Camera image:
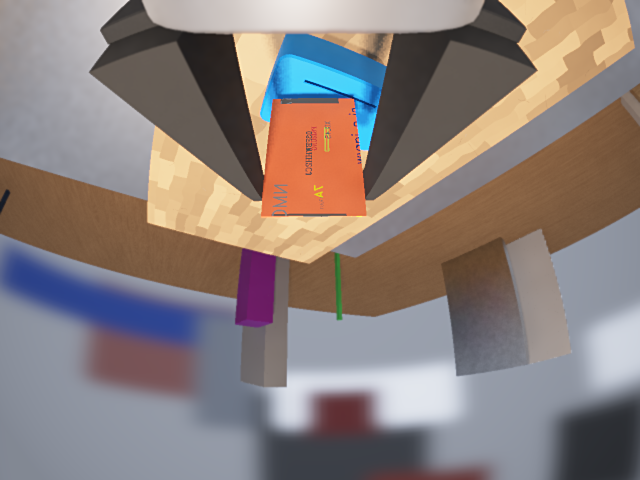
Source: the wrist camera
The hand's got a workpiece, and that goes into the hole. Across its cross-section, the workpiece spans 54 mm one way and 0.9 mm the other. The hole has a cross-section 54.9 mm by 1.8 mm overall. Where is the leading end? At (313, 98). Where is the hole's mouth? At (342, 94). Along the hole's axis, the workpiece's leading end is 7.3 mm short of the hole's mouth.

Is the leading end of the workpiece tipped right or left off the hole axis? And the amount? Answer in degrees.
1° right
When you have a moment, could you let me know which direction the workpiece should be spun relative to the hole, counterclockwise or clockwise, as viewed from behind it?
Clockwise
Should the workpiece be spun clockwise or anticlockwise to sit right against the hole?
clockwise
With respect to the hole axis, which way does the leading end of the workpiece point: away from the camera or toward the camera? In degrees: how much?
10° toward
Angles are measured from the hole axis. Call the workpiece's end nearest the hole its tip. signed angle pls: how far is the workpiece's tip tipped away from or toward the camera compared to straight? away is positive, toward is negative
-10°
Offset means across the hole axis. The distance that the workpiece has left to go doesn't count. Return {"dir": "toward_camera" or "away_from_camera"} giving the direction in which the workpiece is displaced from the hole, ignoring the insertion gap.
{"dir": "toward_camera"}
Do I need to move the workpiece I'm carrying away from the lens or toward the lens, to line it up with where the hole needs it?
I need to move it away from the lens.
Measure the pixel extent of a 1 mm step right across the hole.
1.5
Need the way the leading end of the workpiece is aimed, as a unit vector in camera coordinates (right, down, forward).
[-0.02, -0.95, 0.30]
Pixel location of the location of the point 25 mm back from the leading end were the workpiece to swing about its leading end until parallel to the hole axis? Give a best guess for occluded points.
(313, 120)
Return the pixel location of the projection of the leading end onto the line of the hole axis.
(342, 99)
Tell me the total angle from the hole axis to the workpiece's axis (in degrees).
10
